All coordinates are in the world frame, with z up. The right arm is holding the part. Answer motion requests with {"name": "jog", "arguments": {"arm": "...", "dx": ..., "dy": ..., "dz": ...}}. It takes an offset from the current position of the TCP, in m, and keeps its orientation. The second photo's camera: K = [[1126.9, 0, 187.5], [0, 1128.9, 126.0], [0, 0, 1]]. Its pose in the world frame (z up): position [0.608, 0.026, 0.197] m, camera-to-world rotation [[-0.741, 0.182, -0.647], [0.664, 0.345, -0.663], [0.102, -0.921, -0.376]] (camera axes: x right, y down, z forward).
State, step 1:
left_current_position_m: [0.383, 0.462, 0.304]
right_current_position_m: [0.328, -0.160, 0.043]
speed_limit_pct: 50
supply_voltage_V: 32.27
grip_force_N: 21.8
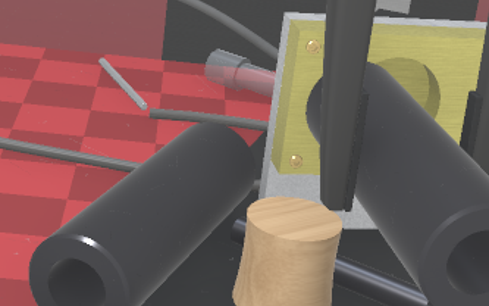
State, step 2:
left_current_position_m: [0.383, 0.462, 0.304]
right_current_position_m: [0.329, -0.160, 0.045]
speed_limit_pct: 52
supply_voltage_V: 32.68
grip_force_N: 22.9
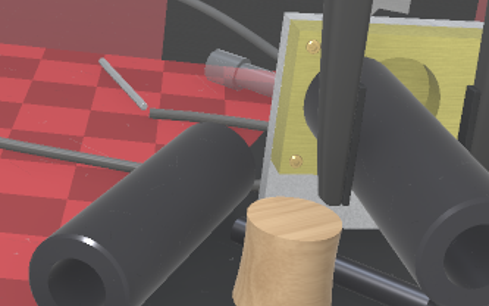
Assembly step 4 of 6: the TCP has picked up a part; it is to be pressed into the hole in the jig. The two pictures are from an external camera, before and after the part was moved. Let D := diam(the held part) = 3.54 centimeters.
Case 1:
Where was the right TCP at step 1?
[0.328, -0.160, 0.043]
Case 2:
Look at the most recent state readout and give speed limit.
52%
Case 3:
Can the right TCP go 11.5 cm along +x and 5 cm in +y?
{"name": "jog", "arguments": {"arm": "right", "dx": 0.115, "dy": 0.050, "dz": 0.000}}
